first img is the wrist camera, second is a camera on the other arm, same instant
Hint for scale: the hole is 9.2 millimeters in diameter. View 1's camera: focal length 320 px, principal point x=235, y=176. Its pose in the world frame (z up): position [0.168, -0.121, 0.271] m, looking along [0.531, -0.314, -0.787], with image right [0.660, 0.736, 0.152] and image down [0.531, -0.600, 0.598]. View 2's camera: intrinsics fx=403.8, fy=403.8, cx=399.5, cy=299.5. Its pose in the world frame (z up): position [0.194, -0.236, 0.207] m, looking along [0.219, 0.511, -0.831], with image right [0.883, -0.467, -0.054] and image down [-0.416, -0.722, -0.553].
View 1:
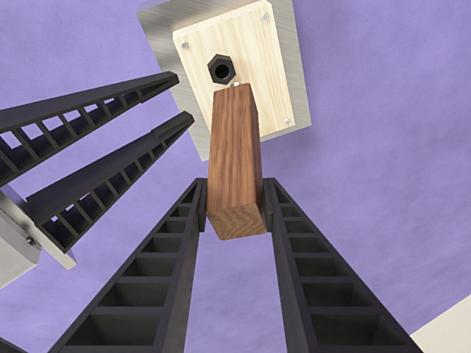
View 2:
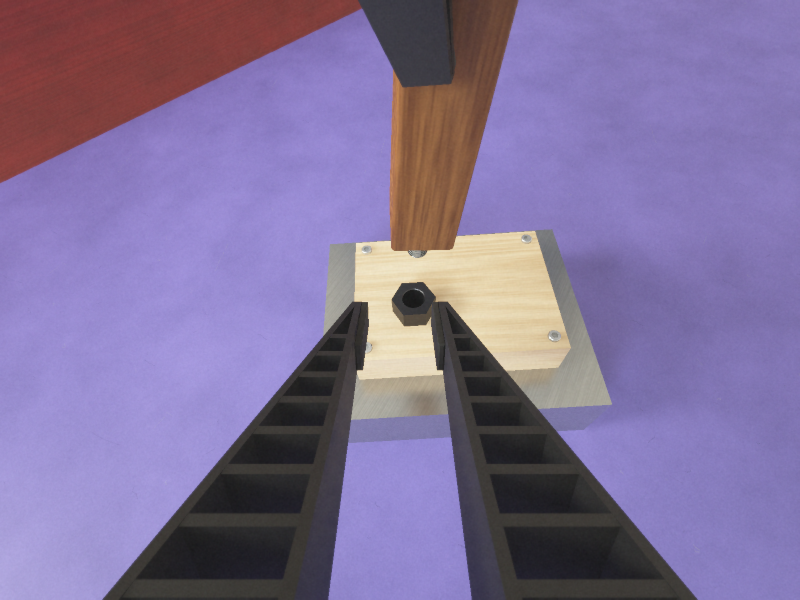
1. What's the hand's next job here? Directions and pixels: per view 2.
Tilt the held handle's tail end 5° to the left and 10° further from the camera, pivoting on its tip. Move the held handle 2.2 mm to the left and 4.7 mm nearer to the camera. Then guide it straight in.
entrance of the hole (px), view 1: x=222, y=72
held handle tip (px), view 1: x=236, y=87
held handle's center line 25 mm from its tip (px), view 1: x=236, y=111
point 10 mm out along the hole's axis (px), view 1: x=224, y=77
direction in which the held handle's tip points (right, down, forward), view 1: [0.00, -0.70, 0.72]
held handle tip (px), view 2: x=417, y=249
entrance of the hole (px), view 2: x=413, y=298
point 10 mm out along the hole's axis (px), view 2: x=412, y=284
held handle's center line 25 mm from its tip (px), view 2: x=422, y=209
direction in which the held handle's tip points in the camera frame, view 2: [-0.03, 0.40, 0.92]
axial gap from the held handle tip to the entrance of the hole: 25.6 mm
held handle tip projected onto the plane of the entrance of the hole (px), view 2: x=418, y=288
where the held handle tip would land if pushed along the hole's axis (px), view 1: x=230, y=73
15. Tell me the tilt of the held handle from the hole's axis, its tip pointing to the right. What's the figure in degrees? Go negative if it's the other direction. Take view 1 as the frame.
+11
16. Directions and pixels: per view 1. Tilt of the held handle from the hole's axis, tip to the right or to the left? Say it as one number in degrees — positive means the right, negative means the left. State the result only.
+11
